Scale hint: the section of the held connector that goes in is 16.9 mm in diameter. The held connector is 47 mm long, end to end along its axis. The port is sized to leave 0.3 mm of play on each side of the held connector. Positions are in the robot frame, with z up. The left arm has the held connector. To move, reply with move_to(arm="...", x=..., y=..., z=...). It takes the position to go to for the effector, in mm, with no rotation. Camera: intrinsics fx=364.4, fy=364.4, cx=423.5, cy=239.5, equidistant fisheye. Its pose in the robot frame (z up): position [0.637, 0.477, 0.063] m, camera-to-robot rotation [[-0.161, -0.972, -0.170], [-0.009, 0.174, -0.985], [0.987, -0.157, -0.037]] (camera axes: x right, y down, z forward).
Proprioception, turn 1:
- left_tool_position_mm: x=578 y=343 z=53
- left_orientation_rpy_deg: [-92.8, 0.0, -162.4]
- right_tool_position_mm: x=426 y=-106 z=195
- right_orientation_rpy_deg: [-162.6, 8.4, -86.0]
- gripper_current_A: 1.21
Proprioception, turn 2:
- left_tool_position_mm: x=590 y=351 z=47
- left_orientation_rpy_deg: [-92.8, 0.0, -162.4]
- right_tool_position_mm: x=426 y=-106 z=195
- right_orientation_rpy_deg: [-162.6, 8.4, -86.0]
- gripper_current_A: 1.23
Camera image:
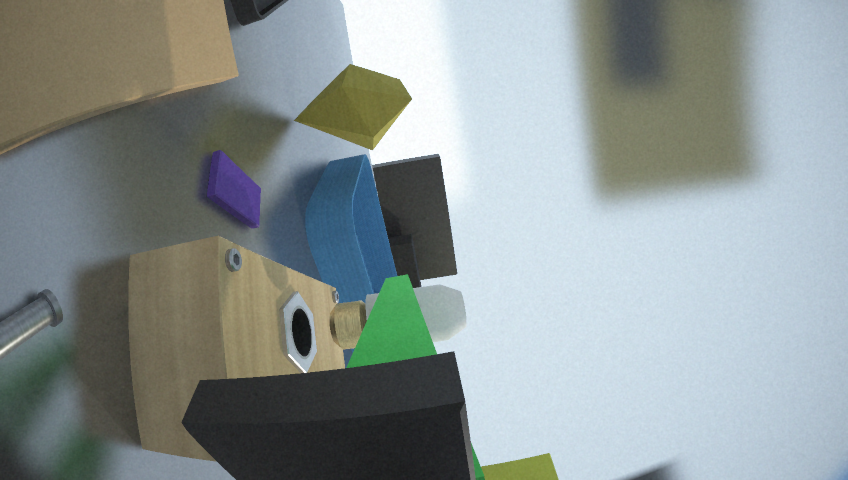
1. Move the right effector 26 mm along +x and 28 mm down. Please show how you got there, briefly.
Now at x=426 y=-106 z=195
Move by x=26 y=0 z=-28
x: 426 + 26 = 452
y: -106 + 0 = -106
z: 195 - 28 = 167
=> move_to(arm="right", x=452, y=-106, z=167)

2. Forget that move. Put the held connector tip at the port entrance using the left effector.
move_to(arm="left", x=591, y=356, z=36)
